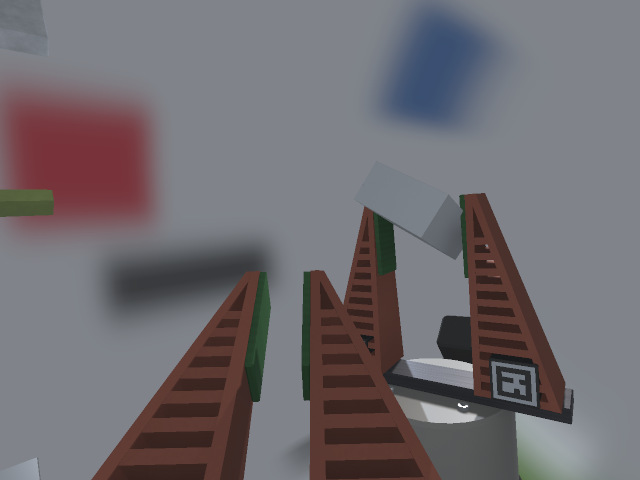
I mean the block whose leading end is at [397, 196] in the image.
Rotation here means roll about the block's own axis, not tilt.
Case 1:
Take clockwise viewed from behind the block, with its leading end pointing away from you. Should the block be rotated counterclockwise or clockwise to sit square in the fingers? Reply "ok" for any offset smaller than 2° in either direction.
Clockwise
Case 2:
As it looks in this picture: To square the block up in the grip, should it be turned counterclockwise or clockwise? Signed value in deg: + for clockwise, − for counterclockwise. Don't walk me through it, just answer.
-30
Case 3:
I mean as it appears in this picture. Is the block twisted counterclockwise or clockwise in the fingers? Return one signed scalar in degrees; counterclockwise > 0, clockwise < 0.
-30
